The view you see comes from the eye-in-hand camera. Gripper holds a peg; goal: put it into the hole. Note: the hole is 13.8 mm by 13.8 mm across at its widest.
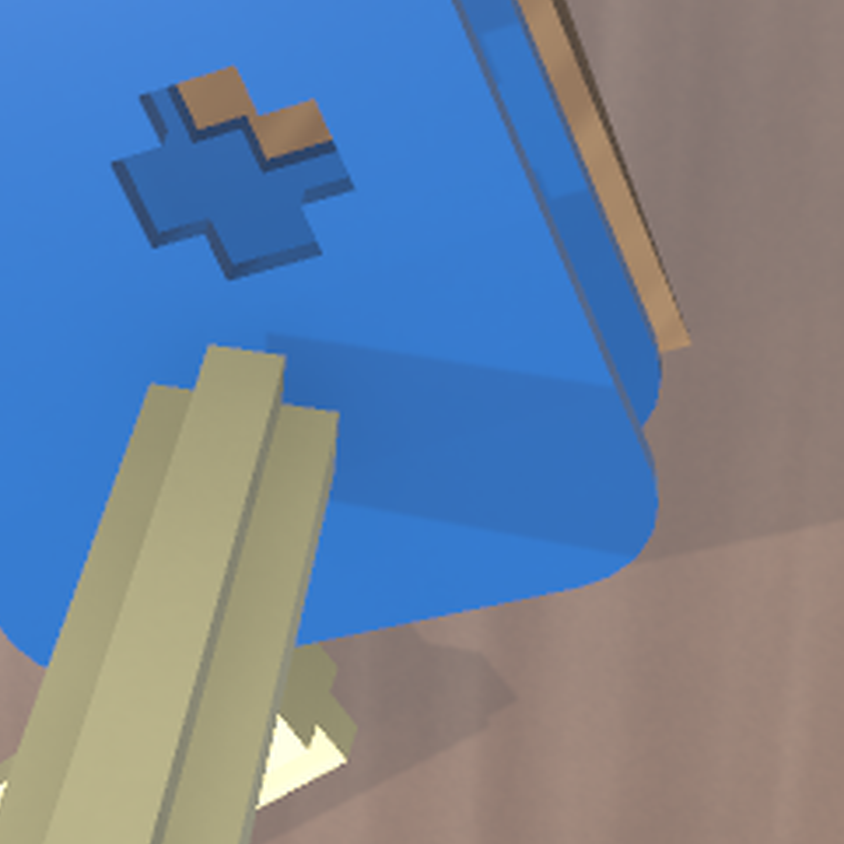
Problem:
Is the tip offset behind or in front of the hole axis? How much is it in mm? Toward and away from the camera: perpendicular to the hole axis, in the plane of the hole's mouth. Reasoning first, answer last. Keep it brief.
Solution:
Tip at (241, 429), hole at (231, 176)
Gap along the axis ≈ 2.4 mm
Pushed straight in, it lands at (247, 408)
Its miss has a component of 216.0 px away from the viewer
Scale that way ≈ 13.23 px/mm
Offset = 216.0 / 13.23 = 16.3 mm
=> 16.3 mm behind
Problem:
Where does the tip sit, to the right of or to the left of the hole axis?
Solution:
right
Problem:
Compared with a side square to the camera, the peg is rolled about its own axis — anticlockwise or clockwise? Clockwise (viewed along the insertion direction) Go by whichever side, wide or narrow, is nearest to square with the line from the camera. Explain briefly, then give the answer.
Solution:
Across its tip, its midline runs from (148, 414) to (336, 443)
Square to the camera, that would run from (150, 401) to (333, 457)
So it's rolled about 10° anticlockwise
=> anticlockwise
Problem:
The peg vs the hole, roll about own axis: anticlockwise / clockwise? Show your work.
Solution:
Across its tip, its midline runs from (148, 414) to (336, 443)
Matched to the hole, that would run from (157, 450) to (329, 407)
So it's rolled about 27° clockwise
=> clockwise
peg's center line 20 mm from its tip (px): (183, 629)
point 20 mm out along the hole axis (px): (169, 352)
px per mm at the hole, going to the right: 16.3
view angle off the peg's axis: 36°
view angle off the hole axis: 30°
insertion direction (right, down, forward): [0.25, -0.47, 0.85]
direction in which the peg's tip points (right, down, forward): [0.26, -0.47, 0.85]
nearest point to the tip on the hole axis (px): (224, 194)
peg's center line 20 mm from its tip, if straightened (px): (184, 630)
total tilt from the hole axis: 0°
